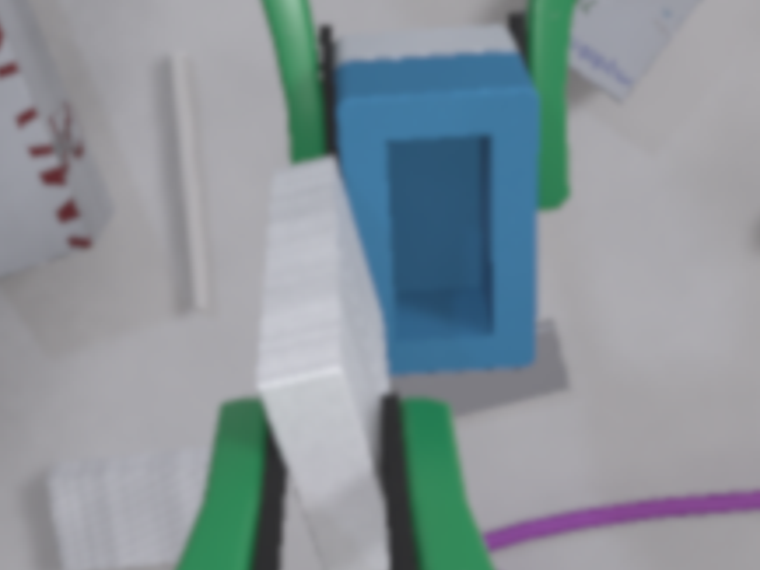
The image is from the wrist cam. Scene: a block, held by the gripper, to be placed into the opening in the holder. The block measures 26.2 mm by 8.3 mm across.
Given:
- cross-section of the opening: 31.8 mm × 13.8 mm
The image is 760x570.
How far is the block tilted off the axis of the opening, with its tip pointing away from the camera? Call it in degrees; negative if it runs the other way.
0.0

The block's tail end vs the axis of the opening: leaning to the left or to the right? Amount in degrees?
0.0°

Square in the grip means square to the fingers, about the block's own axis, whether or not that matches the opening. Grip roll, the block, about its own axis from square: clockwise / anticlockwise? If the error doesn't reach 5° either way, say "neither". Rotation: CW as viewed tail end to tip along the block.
anticlockwise

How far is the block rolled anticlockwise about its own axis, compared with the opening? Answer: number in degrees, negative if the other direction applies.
11.3

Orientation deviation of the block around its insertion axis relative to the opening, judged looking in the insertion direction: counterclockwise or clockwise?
counterclockwise

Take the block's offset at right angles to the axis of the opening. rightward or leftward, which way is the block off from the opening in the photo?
leftward

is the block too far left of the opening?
yes

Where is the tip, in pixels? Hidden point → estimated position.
x=329, y=245

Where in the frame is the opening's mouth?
x=441, y=242

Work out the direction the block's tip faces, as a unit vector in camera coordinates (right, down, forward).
[-0.02, -0.40, 0.92]

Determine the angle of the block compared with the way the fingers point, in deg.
7.4°

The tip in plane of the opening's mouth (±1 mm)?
yes

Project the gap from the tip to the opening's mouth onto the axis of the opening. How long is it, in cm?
0.02 cm

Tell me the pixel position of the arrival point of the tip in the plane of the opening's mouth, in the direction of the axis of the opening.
x=329, y=244

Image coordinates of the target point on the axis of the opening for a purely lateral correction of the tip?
x=442, y=242
